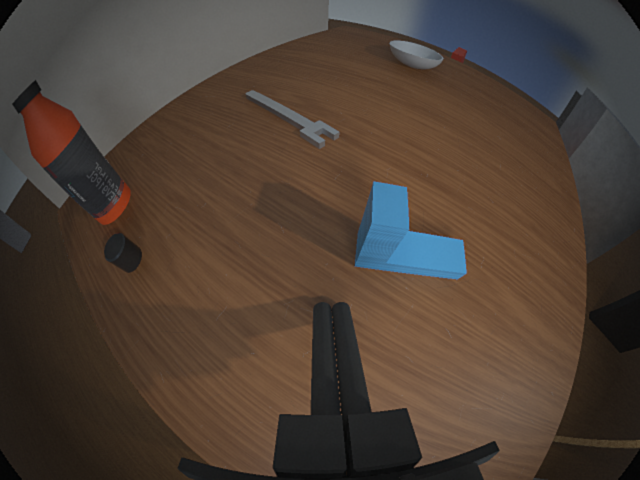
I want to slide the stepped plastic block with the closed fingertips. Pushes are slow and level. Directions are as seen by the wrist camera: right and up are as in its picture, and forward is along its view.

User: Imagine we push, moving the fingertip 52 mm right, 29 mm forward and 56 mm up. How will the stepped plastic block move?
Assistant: It slides, and turns clockwise by about 30° (seen from above).
